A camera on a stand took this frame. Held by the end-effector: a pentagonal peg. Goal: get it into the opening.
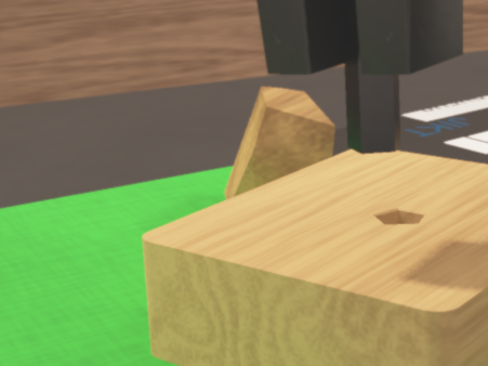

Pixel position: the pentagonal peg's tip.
[375, 147]
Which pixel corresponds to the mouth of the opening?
[400, 216]
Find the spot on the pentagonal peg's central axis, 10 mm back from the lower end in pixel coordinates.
[373, 96]
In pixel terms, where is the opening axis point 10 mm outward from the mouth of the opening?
[399, 173]
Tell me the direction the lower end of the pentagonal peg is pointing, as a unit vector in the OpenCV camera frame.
[0.05, 0.97, 0.23]
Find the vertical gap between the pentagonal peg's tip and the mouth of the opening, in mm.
22.4 mm
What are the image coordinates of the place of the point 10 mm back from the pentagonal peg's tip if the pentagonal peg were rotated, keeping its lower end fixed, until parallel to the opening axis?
[374, 97]
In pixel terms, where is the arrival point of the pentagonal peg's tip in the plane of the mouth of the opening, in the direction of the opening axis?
[377, 256]
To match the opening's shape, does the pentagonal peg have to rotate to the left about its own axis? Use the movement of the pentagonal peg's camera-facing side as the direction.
Yes
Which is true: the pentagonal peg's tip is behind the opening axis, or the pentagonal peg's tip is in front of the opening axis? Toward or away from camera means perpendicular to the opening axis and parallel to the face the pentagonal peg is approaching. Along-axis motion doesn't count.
In front
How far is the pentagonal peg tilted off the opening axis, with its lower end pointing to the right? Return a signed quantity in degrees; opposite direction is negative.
1
